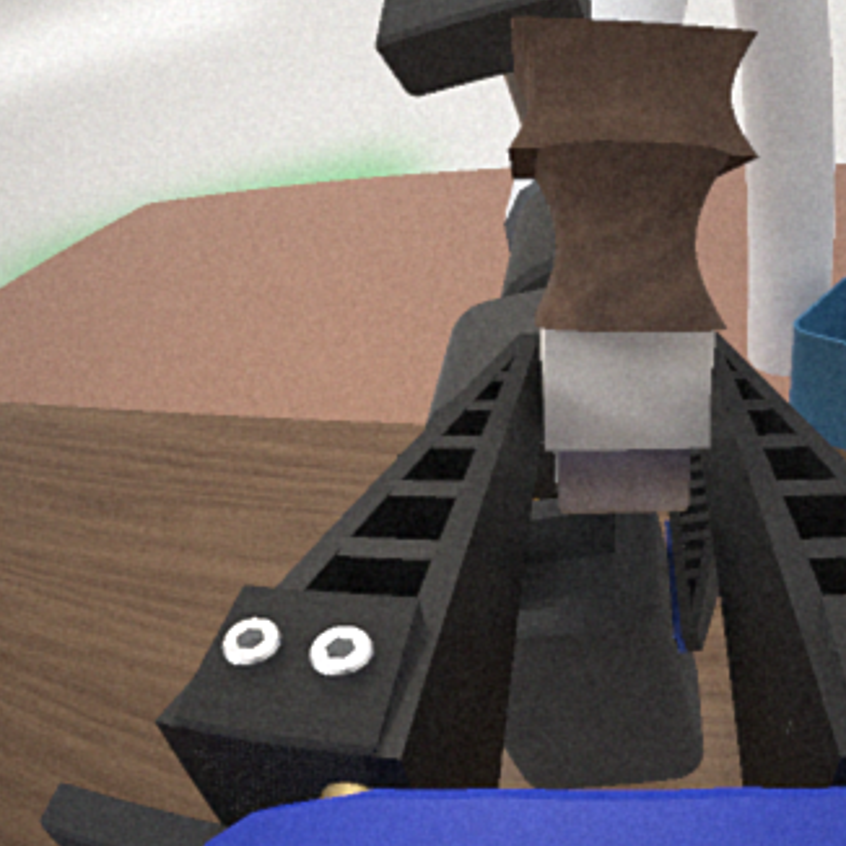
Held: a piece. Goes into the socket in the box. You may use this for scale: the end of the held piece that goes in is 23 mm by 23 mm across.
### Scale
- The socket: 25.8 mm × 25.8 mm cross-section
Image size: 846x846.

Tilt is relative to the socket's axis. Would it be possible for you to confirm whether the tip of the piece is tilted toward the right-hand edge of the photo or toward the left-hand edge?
It is tilted toward the left-hand edge.
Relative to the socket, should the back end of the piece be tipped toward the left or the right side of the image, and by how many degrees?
Toward the left side, 18 degrees
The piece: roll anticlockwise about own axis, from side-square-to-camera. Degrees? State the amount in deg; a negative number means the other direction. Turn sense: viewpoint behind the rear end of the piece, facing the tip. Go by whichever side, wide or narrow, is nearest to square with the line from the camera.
+7
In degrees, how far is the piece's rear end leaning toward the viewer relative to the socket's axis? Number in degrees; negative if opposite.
-20
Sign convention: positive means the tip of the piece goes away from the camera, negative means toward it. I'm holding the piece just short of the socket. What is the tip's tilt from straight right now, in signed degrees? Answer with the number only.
-20
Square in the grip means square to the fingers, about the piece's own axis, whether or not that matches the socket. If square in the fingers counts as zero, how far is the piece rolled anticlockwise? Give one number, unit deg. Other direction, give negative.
+7
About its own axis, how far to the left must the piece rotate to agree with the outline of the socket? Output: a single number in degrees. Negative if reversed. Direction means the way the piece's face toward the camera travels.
+10
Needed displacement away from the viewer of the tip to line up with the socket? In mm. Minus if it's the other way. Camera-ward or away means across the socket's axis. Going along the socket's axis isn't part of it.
-2
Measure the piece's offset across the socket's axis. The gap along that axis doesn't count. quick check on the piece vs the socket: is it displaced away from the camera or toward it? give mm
away from the camera, 2 mm
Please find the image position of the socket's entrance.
(550, 559)
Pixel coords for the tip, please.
(617, 495)
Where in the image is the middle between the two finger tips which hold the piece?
(619, 373)
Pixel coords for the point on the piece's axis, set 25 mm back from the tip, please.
(618, 365)
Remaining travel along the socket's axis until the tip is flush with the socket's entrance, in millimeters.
9 mm
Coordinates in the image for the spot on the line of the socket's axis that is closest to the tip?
(538, 527)
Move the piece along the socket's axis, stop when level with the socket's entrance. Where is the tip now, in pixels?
(626, 527)
